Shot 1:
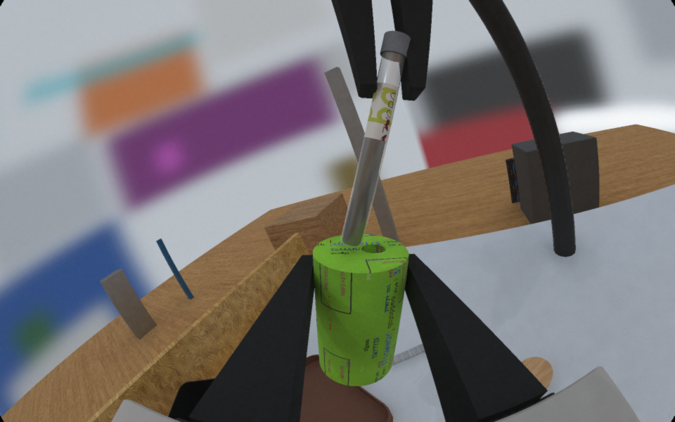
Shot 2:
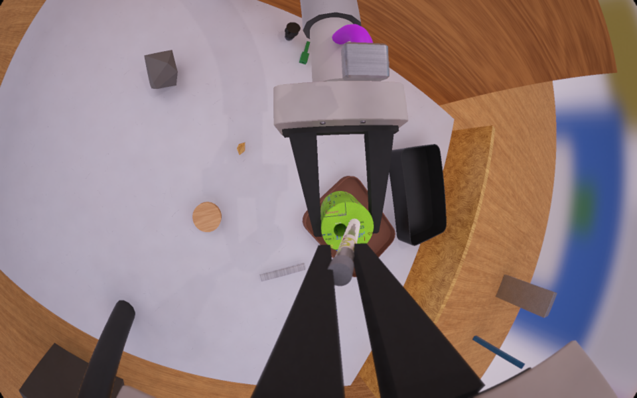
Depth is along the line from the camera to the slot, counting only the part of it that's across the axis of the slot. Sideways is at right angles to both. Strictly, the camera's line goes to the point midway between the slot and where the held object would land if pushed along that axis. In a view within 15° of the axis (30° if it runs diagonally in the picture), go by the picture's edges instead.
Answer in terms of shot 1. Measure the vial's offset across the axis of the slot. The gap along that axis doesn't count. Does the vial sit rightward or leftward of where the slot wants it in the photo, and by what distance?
Leftward, 10.7 mm
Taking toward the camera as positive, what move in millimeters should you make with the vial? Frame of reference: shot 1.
-7.3 mm
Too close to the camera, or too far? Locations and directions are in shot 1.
Too close.
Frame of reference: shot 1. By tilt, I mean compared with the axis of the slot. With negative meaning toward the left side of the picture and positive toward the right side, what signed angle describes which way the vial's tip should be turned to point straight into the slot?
+12°
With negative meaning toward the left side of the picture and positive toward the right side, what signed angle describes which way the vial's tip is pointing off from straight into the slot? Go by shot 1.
-12°
